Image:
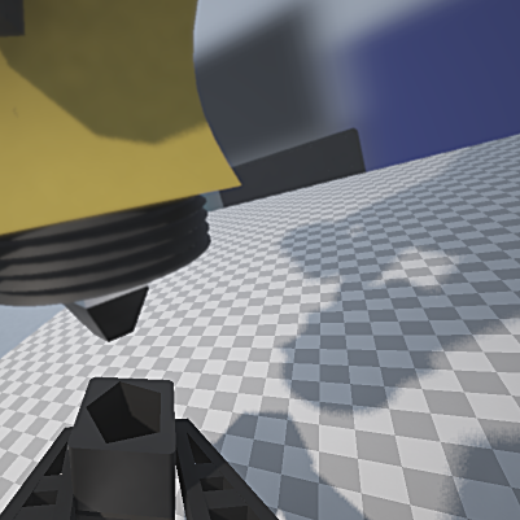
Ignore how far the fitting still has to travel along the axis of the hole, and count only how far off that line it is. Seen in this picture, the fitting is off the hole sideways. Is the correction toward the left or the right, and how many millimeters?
Toward the right, 1.7 mm
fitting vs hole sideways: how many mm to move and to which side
1.7 mm, right
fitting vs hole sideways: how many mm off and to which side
1.7 mm, left
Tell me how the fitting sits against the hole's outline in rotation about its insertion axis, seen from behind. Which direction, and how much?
Counterclockwise, 12 degrees
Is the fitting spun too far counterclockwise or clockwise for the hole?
Counterclockwise
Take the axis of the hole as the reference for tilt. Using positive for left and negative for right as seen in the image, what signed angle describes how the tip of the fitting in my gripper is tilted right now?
-9°
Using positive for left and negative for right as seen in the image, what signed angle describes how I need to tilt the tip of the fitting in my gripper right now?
9°
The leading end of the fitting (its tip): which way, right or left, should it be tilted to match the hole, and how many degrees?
Left, 9°
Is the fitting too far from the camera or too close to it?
Too close to the camera, by 4.5 mm.
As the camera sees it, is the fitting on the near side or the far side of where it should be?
the near side
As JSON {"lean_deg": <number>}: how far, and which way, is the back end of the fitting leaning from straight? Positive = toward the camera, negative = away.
{"lean_deg": 2}
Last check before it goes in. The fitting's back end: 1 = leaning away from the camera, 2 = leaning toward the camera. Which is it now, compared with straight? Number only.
2
